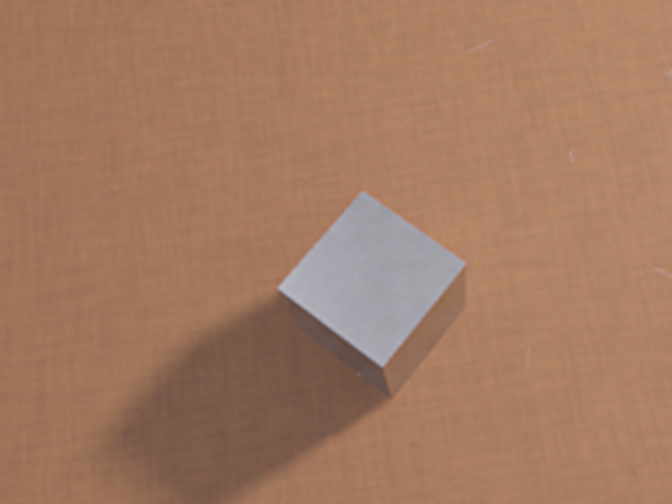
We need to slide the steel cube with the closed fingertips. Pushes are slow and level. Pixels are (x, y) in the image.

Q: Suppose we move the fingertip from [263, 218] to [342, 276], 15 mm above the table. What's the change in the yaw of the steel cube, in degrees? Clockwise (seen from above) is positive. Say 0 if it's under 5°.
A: 0
